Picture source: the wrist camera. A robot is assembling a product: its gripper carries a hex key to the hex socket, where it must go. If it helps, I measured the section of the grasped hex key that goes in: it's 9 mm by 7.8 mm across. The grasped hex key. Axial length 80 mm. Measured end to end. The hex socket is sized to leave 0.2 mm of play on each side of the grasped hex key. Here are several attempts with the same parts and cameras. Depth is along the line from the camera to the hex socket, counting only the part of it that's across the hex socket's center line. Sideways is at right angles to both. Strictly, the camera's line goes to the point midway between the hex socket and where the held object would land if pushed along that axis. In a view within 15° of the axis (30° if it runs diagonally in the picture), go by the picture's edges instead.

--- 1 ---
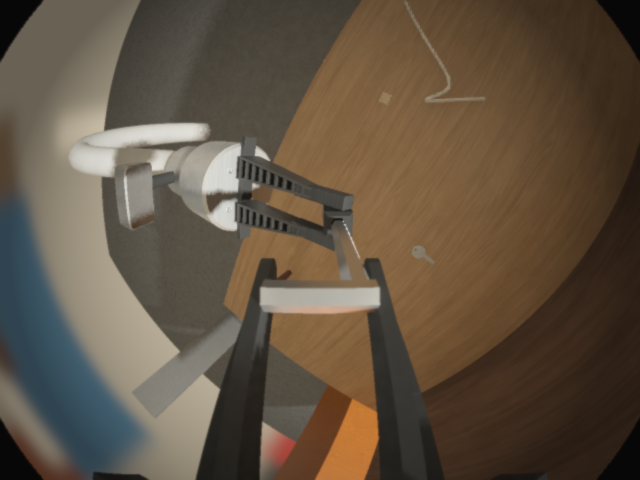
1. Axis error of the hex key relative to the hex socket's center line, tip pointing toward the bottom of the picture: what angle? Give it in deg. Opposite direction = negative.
0.0
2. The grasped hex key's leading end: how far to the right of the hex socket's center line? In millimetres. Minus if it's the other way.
0.0
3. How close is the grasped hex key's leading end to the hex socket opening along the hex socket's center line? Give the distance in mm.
Hard to tell from nearly end-on: probably 0 to 14 mm. A side view would settle it.

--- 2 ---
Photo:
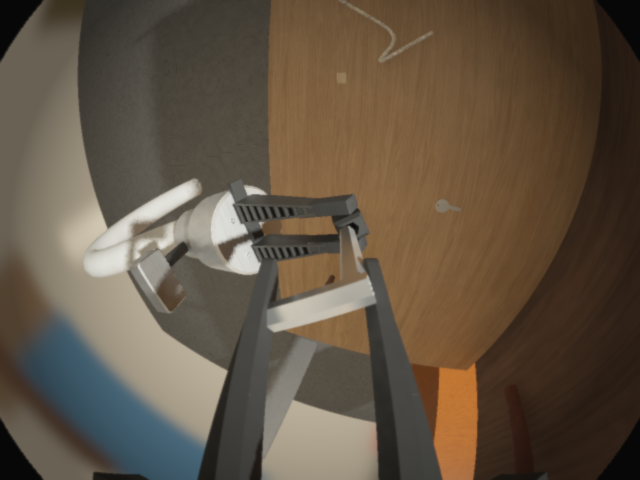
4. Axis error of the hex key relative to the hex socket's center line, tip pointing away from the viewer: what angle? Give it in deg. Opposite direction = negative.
6.3
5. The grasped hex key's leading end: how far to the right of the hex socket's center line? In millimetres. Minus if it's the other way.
-3.4
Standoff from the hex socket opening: 0.8 mm

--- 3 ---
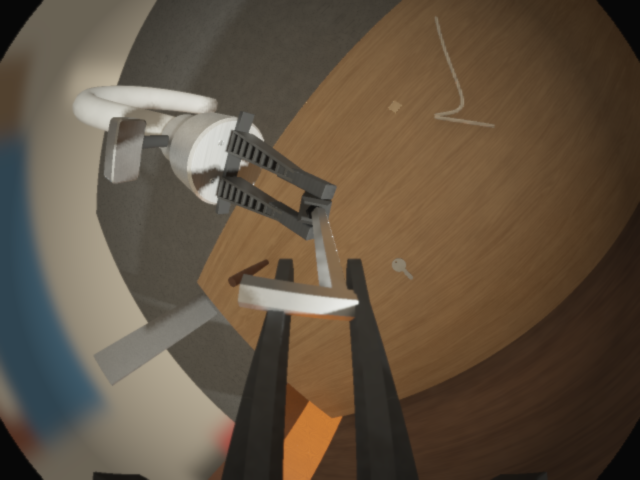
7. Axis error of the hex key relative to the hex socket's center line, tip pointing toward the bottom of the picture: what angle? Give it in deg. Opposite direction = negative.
-8.0
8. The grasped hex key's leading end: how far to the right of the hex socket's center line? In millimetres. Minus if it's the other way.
3.1
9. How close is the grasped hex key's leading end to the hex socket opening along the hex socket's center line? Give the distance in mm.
Hard to tell from nearly end-on: probably 0 to 10 mm. A side view would settle it.

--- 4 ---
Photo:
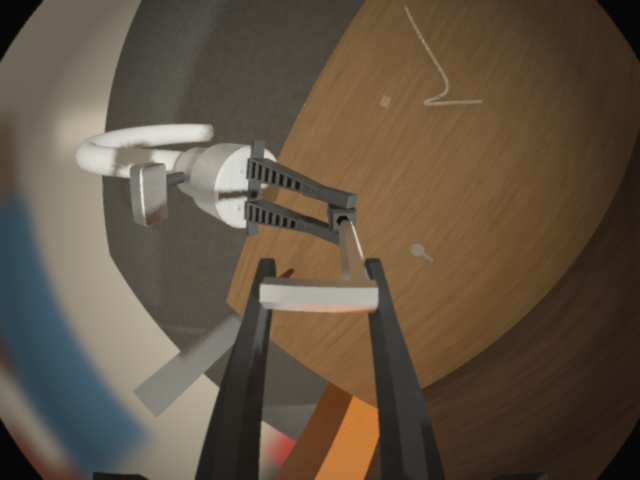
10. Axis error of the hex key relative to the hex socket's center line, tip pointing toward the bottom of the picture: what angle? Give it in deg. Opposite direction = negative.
0.0
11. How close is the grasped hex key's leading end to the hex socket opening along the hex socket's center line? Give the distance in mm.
Hard to tell from nearly end-on: probably 14 to 30 mm. A side view would settle it.

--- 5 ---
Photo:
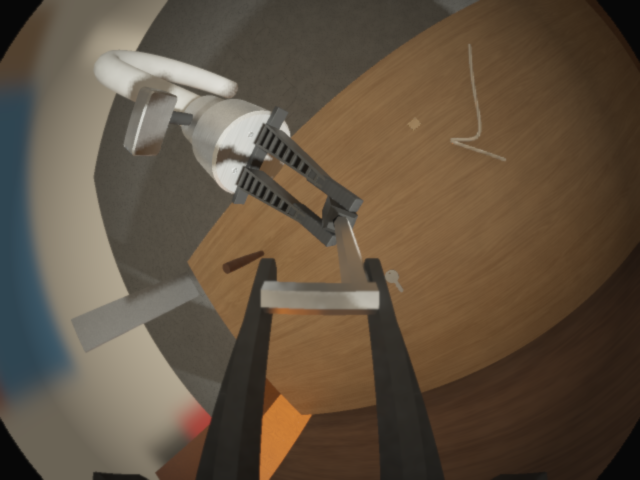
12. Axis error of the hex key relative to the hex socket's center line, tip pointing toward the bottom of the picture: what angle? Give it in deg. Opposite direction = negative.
-2.0
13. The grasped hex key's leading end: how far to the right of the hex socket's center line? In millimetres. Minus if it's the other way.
0.5
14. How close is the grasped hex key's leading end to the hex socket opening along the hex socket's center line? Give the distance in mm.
Hard to tell from nearly end-on: probably 0 to 15 mm. A side view would settle it.

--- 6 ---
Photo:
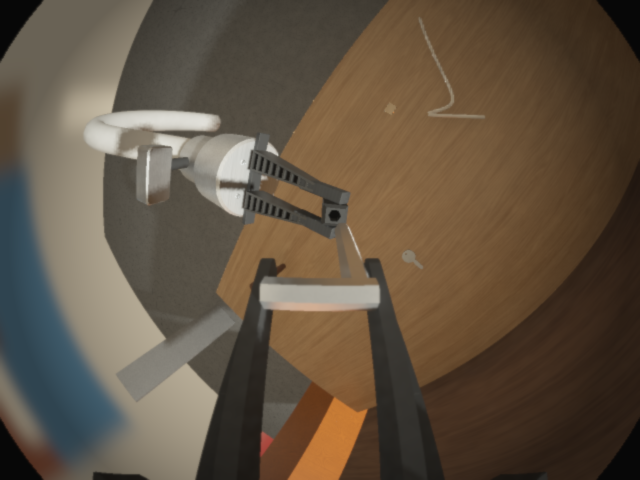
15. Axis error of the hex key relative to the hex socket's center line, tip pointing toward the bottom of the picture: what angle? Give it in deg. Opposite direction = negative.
1.2
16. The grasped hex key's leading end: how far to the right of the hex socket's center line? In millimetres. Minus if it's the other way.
2.9
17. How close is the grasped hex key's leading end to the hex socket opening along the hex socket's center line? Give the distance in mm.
Hard to tell from nearly end-on: probably 24 to 41 mm. A side view would settle it.

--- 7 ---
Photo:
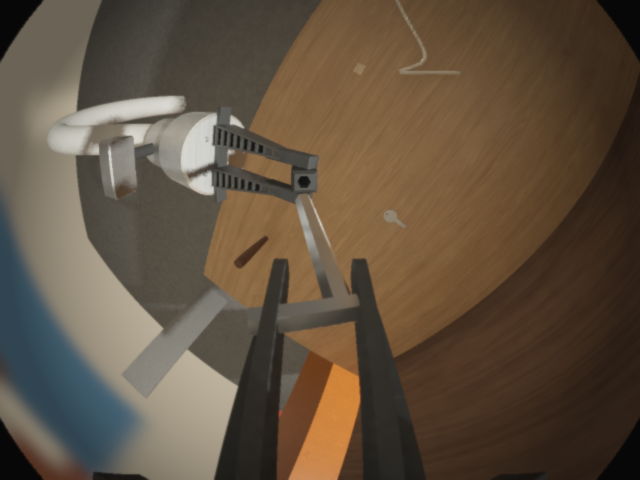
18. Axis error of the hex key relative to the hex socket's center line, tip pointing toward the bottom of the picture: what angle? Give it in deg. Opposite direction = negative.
-9.4
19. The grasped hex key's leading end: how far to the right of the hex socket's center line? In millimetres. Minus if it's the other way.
-1.5
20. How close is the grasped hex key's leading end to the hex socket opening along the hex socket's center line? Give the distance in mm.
Hard to tell from nearly end-on: probably 24 to 41 mm. A side view would settle it.

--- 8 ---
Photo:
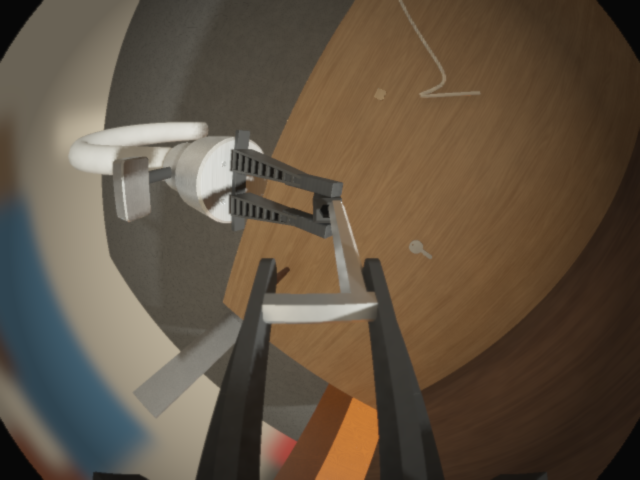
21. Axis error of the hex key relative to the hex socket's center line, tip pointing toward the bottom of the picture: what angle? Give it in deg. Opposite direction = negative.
-12.5
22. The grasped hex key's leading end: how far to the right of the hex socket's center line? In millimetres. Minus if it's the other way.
4.9
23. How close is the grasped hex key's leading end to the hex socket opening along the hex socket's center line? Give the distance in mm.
Hard to tell from nearly end-on: probably 4 to 19 mm. A side view would settle it.
